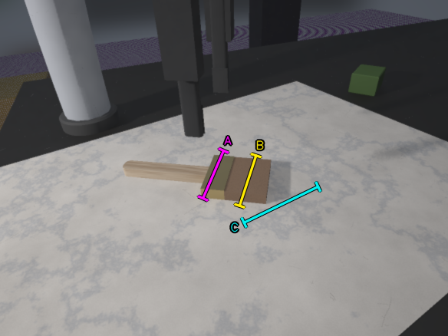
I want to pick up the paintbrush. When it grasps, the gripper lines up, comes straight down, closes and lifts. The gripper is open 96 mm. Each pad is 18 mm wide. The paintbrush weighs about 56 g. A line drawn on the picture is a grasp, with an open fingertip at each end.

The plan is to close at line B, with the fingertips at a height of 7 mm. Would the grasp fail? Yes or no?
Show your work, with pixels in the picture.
Open fingertips: [239, 205] and [256, 155]
Way in: clear.
The fingers overlap it by 5 mm from their tips.
Width at the pads: 68 mm
Once gripped, the pads press on it head-on.
Weight: about 56 g
Center of mass: [213, 175], 42 mm horizontally from the middle of where it's gripped
The pads can hold that.
Answer: No
